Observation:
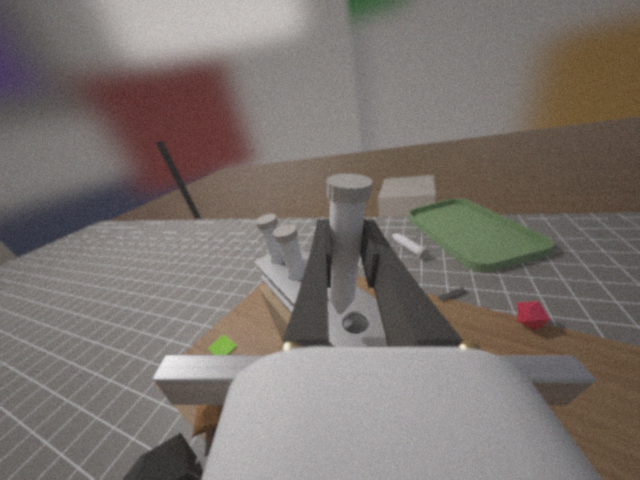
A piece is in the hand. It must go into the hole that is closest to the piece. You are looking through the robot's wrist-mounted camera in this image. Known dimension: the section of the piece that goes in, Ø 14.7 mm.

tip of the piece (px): (340, 312)
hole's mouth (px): (355, 322)
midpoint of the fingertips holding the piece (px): (344, 234)
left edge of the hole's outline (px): (343, 324)
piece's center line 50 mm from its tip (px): (345, 238)
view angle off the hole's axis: 40°
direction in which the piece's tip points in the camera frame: [0.00, 0.84, 0.54]
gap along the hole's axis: 15.2 mm
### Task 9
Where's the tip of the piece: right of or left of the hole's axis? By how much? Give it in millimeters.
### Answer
left, 7.9 mm
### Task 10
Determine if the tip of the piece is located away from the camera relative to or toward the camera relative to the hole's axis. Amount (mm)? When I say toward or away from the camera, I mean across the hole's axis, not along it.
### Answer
toward, 3.8 mm
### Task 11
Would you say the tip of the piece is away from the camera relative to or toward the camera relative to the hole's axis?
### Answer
toward
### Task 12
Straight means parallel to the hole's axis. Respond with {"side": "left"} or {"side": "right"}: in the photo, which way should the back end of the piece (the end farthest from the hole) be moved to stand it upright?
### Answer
{"side": "left"}
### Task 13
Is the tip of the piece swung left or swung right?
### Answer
It's swung left.
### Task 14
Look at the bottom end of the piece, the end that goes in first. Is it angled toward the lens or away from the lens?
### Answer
away
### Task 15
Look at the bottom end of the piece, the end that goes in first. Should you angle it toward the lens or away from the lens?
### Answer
toward
